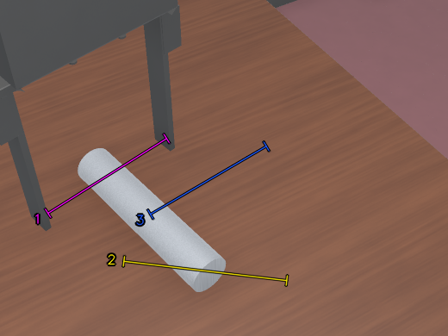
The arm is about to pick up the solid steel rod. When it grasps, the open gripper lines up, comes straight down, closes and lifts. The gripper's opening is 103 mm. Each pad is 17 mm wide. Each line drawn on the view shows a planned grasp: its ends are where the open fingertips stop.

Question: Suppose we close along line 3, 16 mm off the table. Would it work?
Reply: No.
